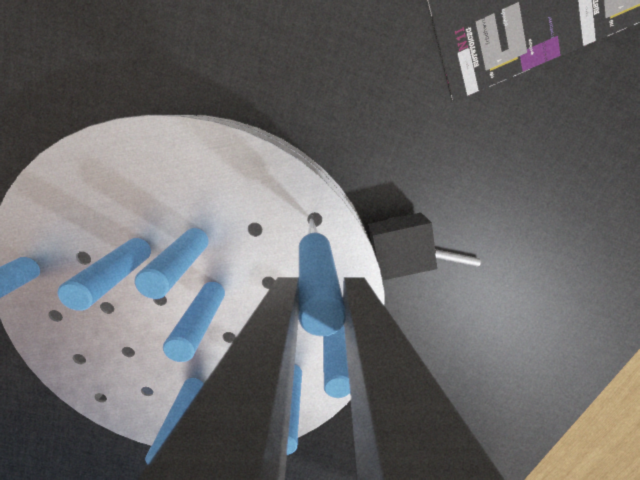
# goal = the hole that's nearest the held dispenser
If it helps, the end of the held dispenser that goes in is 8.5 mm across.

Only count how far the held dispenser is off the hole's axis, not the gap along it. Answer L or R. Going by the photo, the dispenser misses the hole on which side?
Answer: L

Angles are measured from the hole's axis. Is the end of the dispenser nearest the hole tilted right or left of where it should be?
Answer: left
